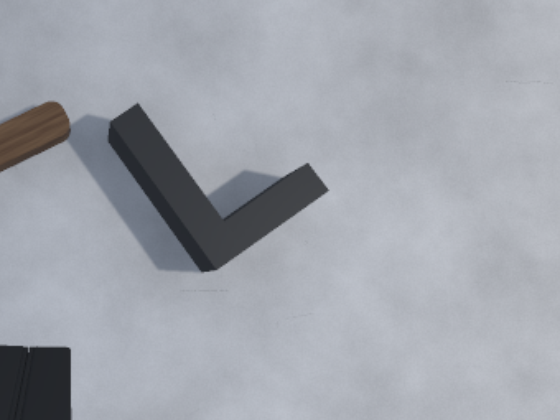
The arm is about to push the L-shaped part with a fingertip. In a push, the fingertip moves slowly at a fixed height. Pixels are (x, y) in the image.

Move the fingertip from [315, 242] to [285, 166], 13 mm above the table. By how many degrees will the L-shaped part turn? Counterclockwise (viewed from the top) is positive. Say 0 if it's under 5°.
30

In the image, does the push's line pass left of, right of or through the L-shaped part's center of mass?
Right of it

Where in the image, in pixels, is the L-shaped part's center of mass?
[205, 198]

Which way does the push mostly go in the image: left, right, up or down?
up
